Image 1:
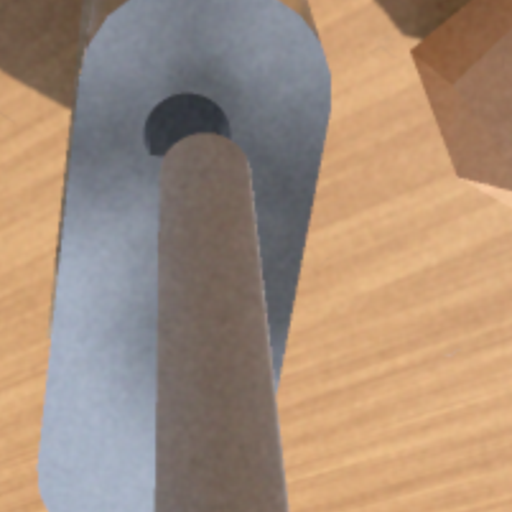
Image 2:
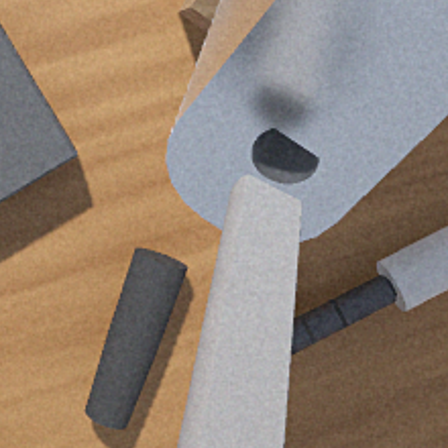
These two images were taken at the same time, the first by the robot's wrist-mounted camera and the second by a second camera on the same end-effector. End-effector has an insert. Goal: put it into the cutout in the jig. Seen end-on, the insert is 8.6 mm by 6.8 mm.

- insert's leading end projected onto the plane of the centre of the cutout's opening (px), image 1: (202,135)
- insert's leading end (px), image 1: (205,175)

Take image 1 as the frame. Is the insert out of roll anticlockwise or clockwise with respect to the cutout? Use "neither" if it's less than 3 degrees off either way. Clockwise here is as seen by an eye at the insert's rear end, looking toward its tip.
anticlockwise

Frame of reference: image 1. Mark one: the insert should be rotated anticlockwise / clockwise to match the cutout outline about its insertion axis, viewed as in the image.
clockwise
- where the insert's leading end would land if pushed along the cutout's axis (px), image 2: (274,150)
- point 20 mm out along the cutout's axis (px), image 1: (189,210)
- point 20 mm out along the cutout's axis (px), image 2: (269,256)
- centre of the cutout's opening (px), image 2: (285,156)
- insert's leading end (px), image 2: (265,202)

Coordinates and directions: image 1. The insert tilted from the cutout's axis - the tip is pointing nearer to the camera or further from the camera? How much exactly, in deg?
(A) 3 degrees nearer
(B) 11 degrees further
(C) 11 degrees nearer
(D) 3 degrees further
A
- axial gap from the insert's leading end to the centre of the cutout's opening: 11 mm
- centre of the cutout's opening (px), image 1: (187,135)
